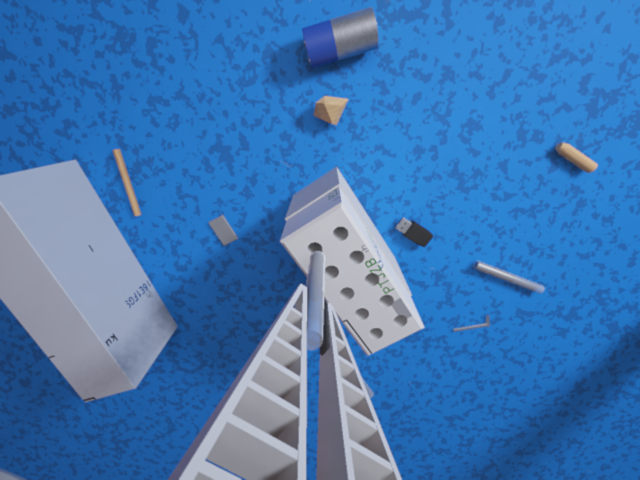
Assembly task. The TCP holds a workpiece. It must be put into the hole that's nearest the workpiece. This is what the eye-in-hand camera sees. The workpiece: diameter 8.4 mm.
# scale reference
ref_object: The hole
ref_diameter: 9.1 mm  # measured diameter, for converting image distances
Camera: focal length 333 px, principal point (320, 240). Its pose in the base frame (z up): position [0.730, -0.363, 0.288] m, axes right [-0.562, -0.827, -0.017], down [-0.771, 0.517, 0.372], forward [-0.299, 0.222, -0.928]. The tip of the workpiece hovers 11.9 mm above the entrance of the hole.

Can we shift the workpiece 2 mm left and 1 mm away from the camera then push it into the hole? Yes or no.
Yes. It's already straight, so go ahead.

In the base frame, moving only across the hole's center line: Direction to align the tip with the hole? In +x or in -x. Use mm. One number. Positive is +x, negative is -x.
1

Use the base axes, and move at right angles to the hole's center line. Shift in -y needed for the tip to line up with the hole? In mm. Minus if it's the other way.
-2

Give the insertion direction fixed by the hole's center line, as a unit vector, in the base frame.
[0.00, 0.00, -1.00]

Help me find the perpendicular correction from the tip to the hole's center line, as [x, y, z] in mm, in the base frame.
[0.7, 1.8, 0.0]
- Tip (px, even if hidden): (317, 257)
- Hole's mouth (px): (314, 249)
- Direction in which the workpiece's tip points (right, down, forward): [0.03, -0.35, 0.94]
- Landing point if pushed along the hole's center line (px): (318, 248)
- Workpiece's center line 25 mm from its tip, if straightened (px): (316, 279)
